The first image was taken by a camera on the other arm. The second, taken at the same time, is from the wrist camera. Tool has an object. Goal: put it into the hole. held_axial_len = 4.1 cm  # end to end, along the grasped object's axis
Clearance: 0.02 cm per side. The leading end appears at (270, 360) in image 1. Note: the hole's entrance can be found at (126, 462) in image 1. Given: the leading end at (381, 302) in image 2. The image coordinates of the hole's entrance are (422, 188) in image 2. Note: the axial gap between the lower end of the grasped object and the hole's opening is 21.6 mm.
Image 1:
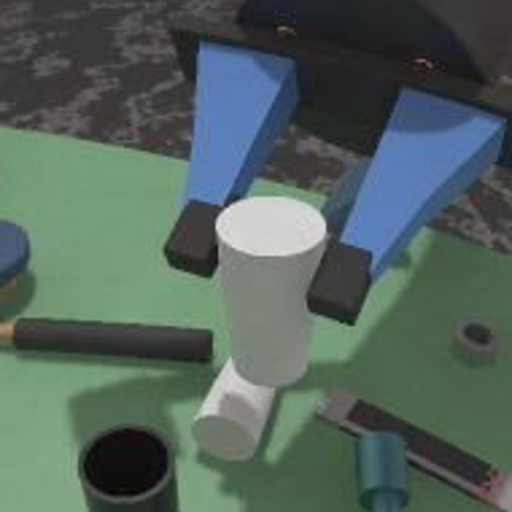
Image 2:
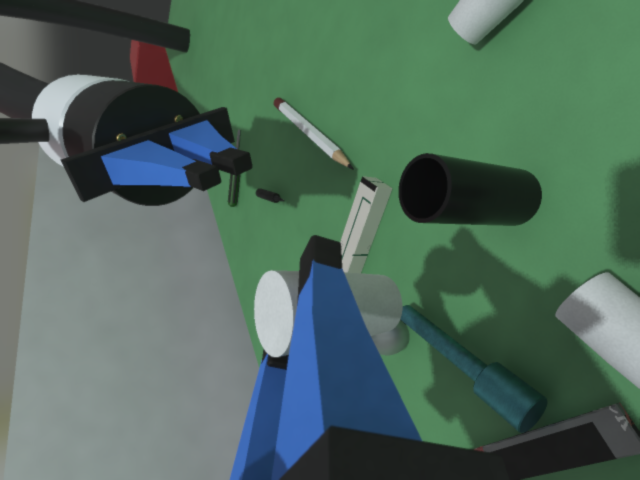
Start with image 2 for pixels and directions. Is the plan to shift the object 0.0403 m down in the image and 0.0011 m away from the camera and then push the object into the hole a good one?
No. That move goes the wrong way. Move the object 0.0403 m up in the image and 0.0011 m away from the camera. Then guide it straight in.
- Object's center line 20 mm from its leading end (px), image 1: (270, 299)
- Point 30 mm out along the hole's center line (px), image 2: (358, 182)
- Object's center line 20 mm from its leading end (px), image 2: (333, 307)
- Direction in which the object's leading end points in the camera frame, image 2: [0.83, 0.03, 0.56]
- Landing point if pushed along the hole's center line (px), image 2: (426, 297)
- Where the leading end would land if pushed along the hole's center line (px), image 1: (266, 416)
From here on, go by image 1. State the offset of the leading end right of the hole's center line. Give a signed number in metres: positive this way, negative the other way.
0.0379
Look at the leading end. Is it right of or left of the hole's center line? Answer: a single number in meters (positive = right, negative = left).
0.0379
